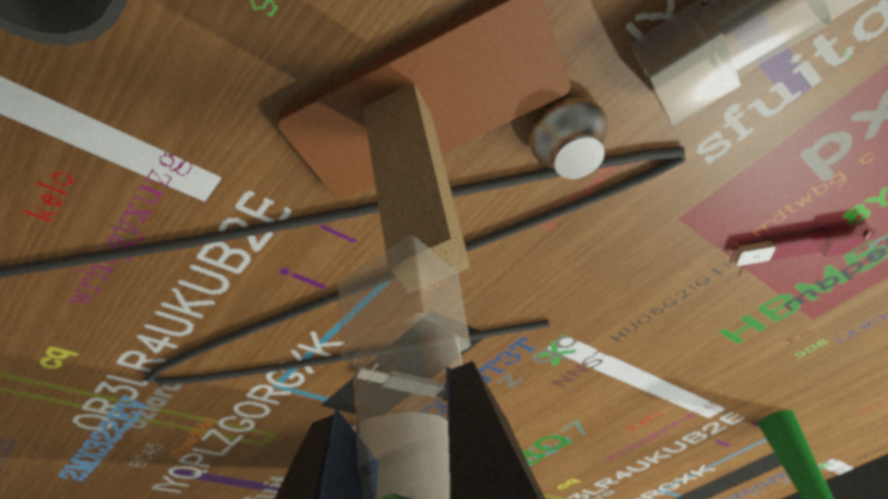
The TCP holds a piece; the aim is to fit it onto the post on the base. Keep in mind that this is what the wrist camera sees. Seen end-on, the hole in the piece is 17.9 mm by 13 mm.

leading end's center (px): (398, 276)
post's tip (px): (429, 267)
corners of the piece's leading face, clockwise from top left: (335, 281), (411, 233), (459, 271), (386, 313)
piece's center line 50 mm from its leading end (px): (418, 479)
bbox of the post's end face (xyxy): [387, 239, 470, 293]
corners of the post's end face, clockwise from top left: (387, 266), (451, 239), (470, 267), (409, 293)
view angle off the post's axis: 48.6°
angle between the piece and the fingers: 19.9°
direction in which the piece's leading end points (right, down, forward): [-0.11, -0.81, 0.57]
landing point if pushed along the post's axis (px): (395, 260)
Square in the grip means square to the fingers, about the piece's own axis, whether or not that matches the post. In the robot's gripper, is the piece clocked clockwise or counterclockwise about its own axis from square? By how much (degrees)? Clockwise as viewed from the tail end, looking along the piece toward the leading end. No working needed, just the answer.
counterclockwise, 13.4°
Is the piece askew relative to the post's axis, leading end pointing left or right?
right
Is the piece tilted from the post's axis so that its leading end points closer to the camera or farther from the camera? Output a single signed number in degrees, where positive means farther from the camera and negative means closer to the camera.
-0.8
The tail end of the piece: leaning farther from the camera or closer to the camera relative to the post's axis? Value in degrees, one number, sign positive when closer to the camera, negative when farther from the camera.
-0.8
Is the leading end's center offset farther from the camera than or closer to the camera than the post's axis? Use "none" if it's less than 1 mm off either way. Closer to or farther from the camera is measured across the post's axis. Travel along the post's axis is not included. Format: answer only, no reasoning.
closer
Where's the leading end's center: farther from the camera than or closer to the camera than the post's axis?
closer
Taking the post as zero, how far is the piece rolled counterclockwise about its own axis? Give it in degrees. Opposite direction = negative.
13.4
